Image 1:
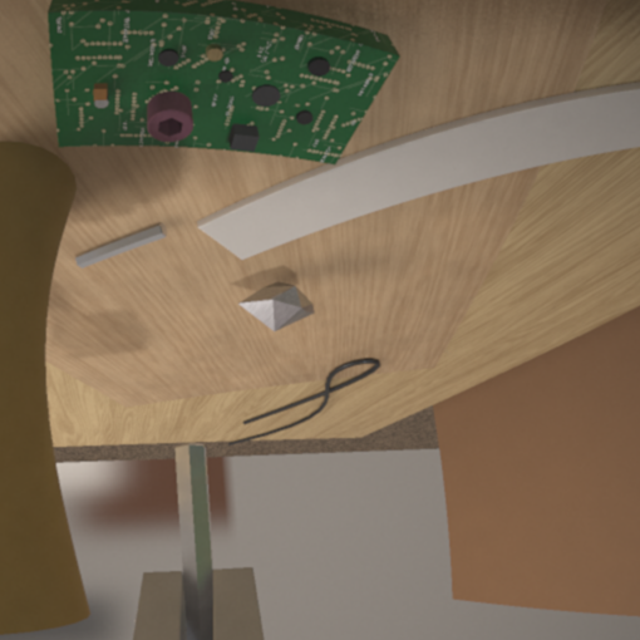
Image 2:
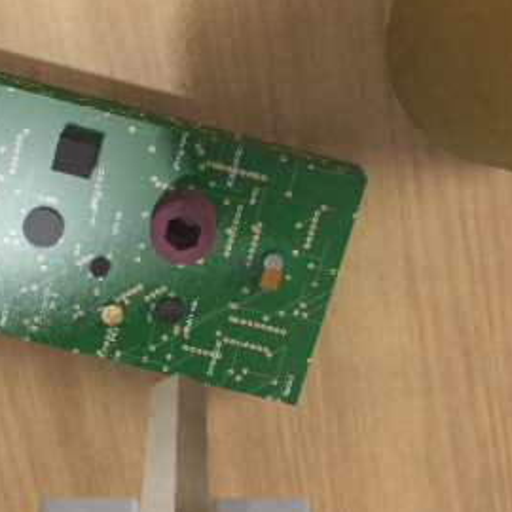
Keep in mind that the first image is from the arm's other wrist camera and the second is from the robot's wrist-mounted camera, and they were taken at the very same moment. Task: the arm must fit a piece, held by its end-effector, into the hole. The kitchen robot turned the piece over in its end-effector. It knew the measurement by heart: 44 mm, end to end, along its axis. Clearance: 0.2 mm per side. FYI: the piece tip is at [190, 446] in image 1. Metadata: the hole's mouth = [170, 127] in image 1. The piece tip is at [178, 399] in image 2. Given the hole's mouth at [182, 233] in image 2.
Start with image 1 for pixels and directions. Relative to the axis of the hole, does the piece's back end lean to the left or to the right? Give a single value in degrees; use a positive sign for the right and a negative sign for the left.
0
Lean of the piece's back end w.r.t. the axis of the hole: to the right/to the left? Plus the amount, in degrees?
0°
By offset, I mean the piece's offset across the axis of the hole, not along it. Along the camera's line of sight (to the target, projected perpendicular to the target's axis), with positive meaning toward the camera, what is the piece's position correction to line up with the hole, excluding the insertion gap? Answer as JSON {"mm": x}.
{"mm": 6.6}
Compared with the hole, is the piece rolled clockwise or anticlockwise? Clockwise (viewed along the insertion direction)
anticlockwise
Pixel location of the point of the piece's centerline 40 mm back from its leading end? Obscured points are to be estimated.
[203, 637]
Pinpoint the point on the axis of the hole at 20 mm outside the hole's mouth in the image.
[172, 177]
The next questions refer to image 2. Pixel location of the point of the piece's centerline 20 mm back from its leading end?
[175, 490]
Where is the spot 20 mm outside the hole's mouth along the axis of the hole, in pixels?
[181, 267]
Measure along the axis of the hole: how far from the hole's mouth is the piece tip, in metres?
0.0866 m
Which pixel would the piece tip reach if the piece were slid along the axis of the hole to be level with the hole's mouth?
[183, 198]
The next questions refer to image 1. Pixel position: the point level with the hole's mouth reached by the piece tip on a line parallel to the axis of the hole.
[173, 143]
